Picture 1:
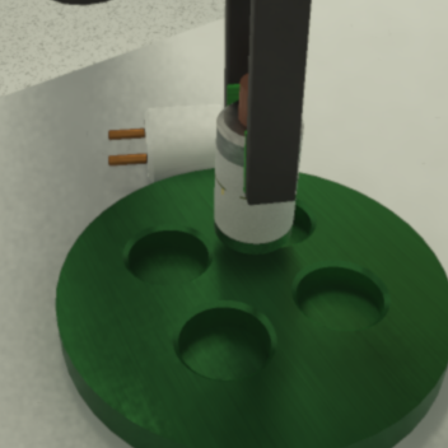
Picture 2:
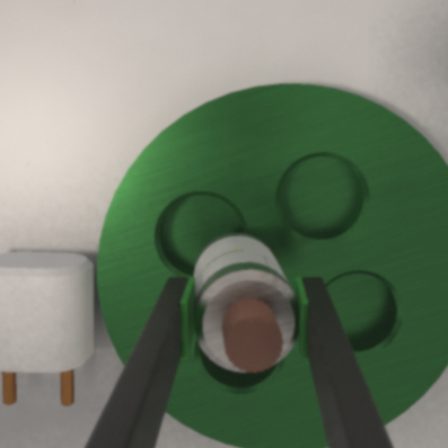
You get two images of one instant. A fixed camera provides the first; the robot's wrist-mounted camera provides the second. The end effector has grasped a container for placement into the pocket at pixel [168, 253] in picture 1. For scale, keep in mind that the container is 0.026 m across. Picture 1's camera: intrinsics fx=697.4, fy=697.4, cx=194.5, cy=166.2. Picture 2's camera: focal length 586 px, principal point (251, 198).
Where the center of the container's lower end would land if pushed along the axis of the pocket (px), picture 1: (251, 241)
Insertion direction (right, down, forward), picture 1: [0.01, 0.82, 0.58]
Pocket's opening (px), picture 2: (240, 351)
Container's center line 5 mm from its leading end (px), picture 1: (253, 219)
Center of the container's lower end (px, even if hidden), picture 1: (252, 230)
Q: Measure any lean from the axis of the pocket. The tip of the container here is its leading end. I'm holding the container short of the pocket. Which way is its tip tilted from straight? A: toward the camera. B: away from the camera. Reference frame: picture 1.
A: B
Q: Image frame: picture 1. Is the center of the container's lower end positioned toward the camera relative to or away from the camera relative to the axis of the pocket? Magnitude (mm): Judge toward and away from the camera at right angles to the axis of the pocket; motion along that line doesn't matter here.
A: Away, 6.1 mm
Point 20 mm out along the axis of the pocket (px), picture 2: (241, 378)
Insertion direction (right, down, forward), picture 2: [-0.03, -0.15, 0.99]
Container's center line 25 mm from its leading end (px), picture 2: (241, 296)
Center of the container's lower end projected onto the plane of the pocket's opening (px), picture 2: (235, 267)
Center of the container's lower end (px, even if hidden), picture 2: (235, 271)
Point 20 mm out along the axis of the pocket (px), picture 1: (166, 206)
